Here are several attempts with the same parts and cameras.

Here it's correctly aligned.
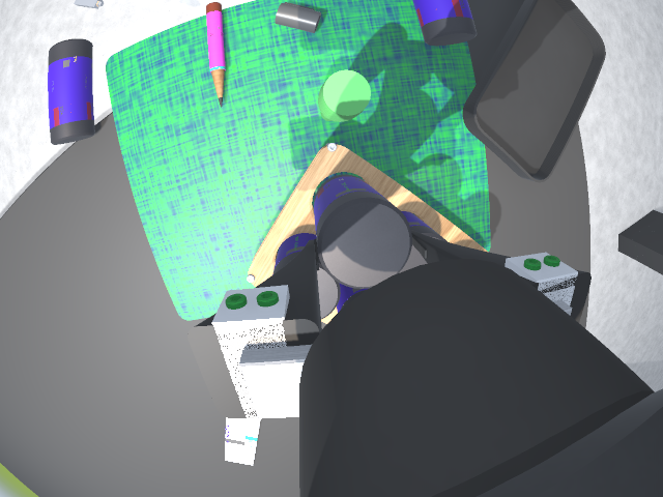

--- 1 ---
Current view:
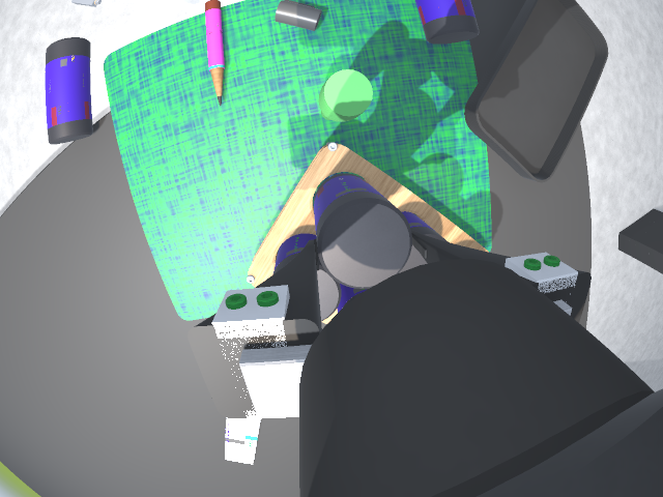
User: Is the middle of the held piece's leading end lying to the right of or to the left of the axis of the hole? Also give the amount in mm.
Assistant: left, 0.3 mm

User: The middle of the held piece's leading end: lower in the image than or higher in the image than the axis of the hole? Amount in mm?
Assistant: higher, 0.5 mm
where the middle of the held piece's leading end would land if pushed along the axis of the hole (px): (344, 203)

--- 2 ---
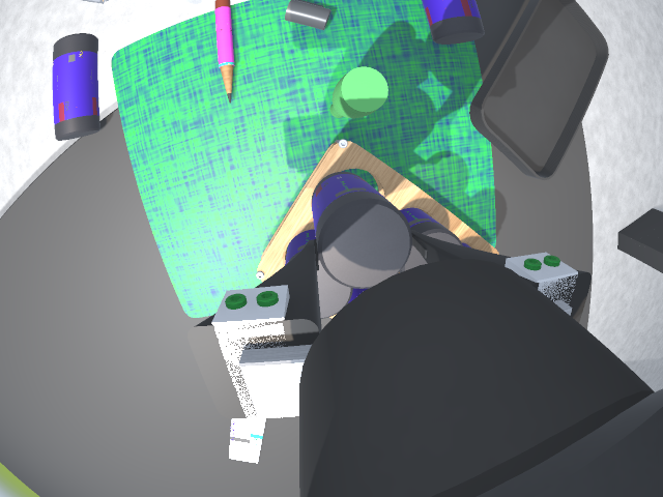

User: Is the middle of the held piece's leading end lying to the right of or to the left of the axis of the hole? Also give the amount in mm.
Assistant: left, 10.2 mm

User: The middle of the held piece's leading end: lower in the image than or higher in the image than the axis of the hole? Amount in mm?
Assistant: lower, 0.3 mm
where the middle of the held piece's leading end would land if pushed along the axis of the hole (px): (341, 200)

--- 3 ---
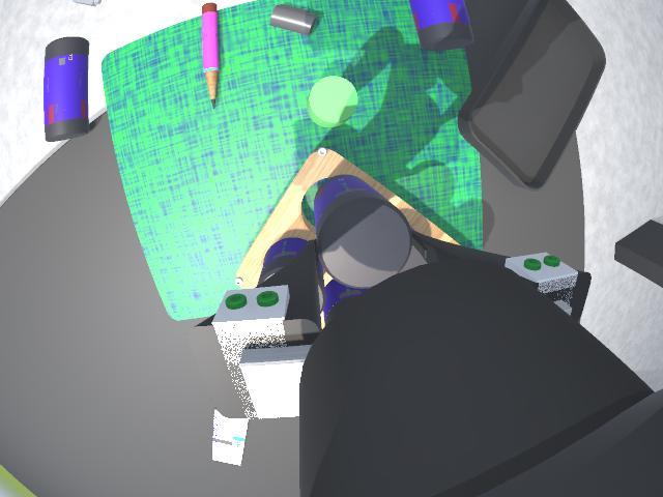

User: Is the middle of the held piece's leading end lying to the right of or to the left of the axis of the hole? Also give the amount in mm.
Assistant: right, 8.7 mm

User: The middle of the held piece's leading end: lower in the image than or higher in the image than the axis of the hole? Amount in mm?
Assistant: higher, 3.8 mm
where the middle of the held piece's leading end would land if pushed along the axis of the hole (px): (344, 204)

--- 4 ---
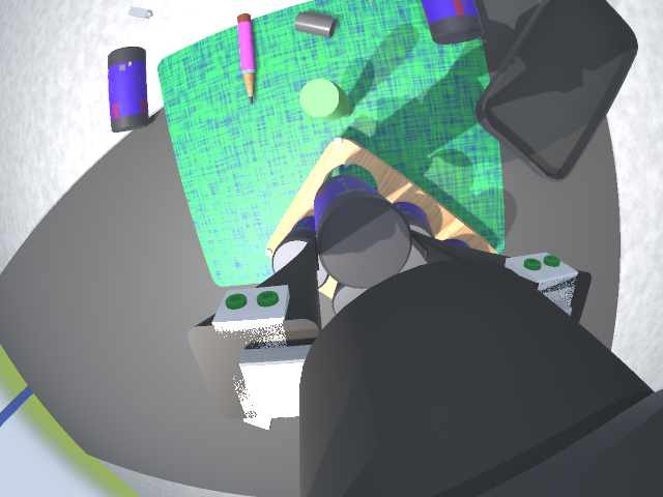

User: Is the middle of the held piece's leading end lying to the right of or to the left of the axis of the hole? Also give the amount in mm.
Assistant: 0.0 mm

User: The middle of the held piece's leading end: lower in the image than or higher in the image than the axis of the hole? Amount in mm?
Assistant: lower, 3.1 mm
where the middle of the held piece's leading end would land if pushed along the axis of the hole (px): (349, 195)

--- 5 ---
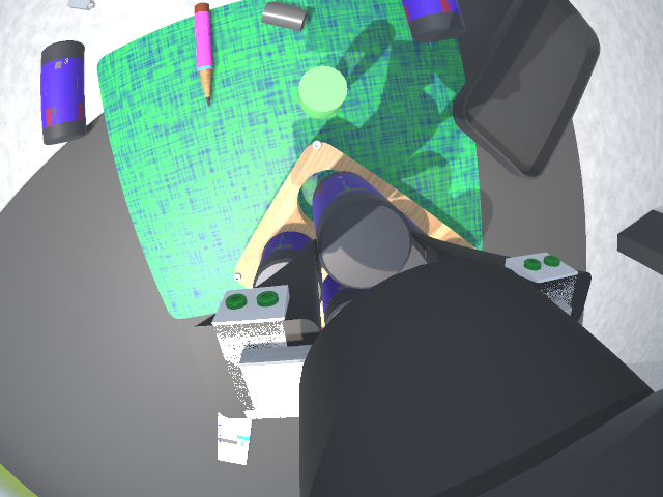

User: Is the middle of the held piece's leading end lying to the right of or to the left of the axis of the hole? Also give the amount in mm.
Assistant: right, 10.5 mm

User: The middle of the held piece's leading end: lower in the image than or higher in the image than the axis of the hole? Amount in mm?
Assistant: higher, 1.0 mm
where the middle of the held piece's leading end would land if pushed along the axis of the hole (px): (342, 200)
